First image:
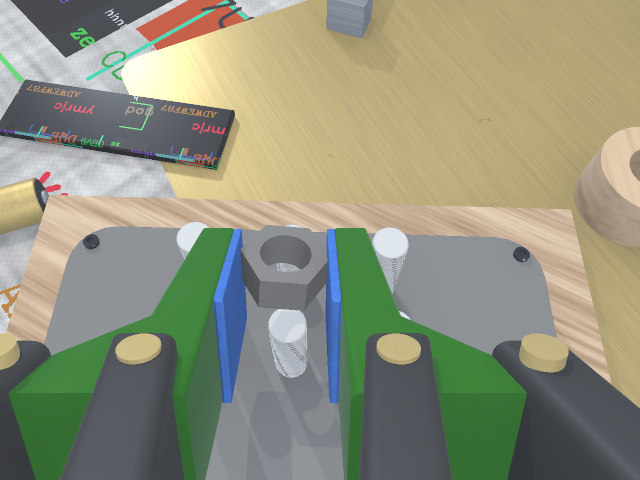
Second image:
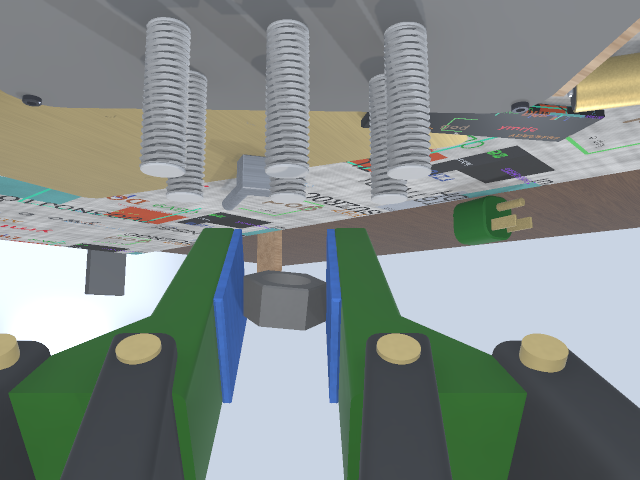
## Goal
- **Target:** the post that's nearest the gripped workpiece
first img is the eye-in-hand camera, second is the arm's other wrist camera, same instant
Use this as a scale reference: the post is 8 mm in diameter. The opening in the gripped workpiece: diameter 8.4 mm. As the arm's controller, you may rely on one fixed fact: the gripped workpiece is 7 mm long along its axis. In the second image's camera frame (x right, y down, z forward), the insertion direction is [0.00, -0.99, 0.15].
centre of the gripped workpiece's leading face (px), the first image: [283, 280]
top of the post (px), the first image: [287, 324]
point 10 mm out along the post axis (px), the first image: [285, 305]
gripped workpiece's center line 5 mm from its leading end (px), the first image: [285, 260]
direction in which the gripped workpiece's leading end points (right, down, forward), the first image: [-0.10, 0.71, 0.69]
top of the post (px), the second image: [286, 173]
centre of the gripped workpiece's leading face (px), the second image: [286, 279]
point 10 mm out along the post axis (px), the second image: [286, 229]
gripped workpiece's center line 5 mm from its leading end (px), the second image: [284, 307]
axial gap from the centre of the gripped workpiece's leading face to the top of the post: 18.4 mm
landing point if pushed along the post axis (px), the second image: [287, 174]
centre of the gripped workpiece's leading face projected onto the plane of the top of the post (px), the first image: [287, 319]

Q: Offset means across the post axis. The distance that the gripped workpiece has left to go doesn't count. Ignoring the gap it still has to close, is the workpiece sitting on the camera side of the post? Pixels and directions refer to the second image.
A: No

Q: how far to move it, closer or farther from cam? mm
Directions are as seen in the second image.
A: closer, 1.1 mm

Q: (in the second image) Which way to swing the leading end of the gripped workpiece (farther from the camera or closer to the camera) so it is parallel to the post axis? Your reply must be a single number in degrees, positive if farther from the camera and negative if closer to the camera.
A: +17

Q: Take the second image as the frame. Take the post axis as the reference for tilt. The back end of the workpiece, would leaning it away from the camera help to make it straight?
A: No
